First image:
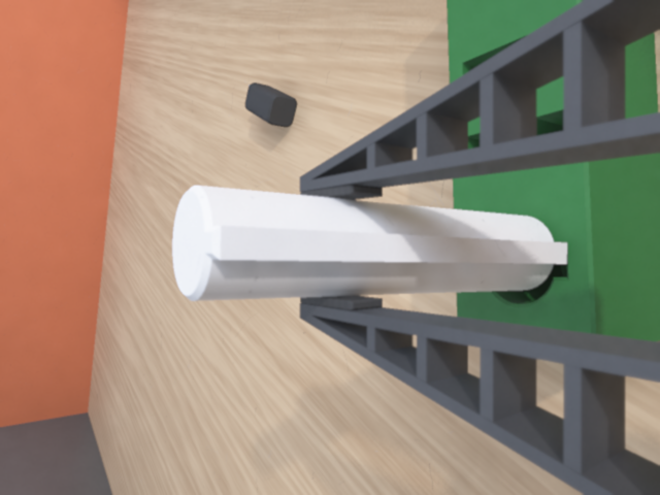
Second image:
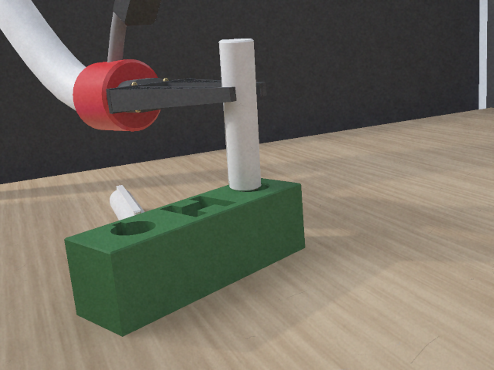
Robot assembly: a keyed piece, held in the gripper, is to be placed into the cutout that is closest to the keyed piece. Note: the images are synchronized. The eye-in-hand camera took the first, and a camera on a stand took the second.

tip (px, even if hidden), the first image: (523, 253)
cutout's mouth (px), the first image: (516, 266)
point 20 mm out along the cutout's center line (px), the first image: (480, 267)
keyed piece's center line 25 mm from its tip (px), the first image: (472, 251)
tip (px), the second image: (245, 187)
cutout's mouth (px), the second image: (252, 187)
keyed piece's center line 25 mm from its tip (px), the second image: (243, 156)
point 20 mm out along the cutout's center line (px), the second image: (250, 162)
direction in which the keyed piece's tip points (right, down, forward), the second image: [0.06, 0.95, 0.29]
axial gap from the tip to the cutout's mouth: 0.8 mm
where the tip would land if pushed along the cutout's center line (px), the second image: (245, 188)
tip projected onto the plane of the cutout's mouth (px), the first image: (524, 253)
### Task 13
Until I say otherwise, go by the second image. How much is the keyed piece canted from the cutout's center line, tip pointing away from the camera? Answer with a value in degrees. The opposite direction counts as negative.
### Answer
3
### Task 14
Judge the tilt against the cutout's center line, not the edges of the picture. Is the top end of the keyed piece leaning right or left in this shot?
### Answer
Right.
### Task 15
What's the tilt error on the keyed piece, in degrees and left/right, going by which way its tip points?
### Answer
2° left
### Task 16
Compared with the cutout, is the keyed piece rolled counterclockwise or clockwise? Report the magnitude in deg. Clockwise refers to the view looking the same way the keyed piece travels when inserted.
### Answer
3° clockwise
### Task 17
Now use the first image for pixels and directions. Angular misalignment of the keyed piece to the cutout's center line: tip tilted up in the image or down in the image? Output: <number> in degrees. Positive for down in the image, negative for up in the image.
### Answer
1
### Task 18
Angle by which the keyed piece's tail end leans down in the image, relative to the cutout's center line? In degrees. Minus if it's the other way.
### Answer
-1
